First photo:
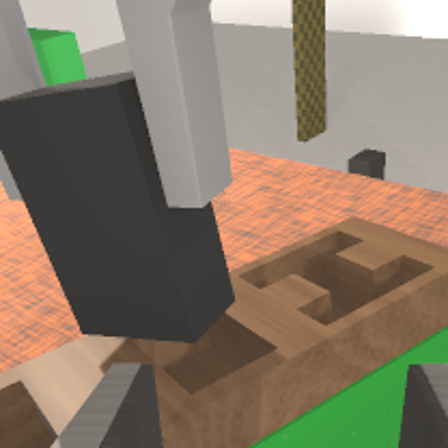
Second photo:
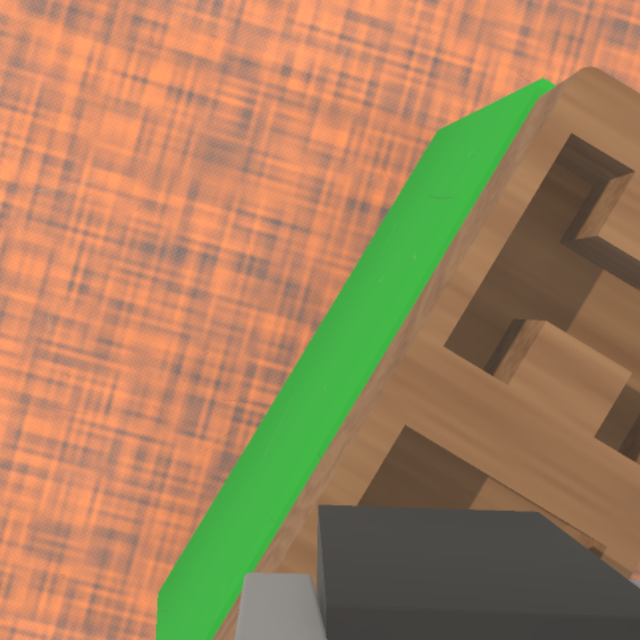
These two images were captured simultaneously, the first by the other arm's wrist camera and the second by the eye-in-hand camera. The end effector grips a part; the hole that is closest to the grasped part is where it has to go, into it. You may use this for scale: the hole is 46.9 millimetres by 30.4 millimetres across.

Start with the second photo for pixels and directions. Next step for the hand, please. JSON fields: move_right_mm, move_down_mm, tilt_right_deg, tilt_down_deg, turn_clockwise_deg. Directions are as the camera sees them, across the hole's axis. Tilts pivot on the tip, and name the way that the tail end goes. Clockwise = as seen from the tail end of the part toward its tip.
{"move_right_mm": 9.7, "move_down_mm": -2.1, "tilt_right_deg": 4, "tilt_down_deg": 2, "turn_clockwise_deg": 30}
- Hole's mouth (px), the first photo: (195, 339)
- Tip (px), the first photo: (159, 318)
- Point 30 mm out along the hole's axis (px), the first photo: (172, 250)
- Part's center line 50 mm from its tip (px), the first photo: (101, 147)
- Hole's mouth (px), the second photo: (466, 551)
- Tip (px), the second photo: (426, 574)
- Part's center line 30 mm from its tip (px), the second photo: (452, 625)
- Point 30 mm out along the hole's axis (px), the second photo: (512, 602)
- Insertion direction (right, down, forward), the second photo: [0.00, 0.02, 1.00]
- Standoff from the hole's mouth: 8 mm
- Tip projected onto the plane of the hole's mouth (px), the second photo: (418, 562)
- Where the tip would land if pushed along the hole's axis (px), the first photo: (165, 339)
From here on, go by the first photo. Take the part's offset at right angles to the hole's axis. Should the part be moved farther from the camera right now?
No
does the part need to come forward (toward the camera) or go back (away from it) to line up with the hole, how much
forward, 4 mm
